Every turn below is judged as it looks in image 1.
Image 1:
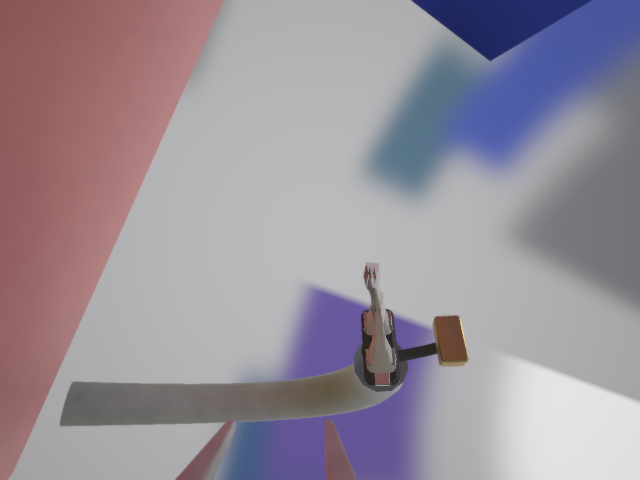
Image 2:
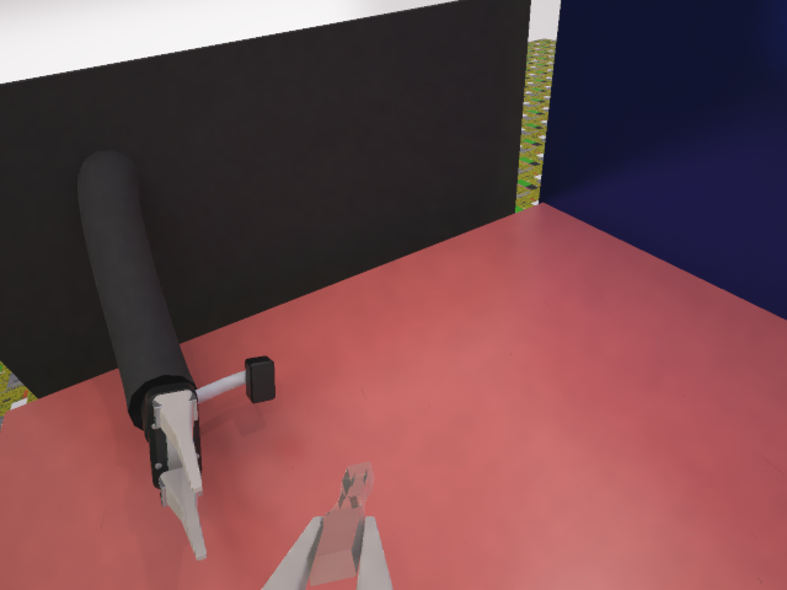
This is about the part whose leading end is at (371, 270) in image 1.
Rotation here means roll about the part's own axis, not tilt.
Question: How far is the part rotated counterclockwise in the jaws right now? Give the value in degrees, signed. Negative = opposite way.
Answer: -13
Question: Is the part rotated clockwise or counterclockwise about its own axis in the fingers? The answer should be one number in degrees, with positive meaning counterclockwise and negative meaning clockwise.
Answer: -13
